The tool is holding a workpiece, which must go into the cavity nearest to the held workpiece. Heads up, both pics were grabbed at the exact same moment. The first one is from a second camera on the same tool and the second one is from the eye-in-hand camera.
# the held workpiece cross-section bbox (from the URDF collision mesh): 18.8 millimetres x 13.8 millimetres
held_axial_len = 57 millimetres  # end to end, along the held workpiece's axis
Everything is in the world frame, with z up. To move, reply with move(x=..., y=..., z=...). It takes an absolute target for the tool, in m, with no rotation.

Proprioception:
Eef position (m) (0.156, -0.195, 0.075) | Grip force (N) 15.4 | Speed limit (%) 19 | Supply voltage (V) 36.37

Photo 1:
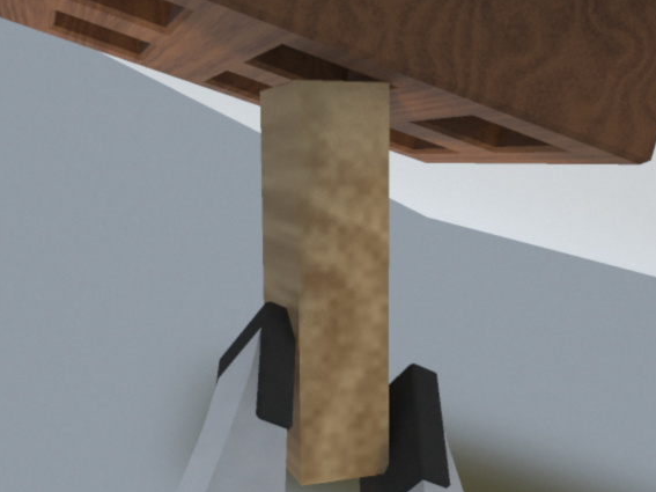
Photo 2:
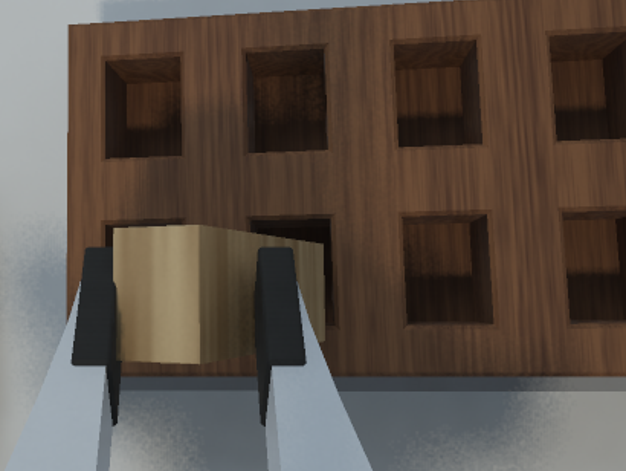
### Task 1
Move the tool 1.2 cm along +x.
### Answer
move(x=0.168, y=-0.195, z=0.075)

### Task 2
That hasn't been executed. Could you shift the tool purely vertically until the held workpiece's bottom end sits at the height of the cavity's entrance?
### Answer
move(x=0.156, y=-0.195, z=0.073)
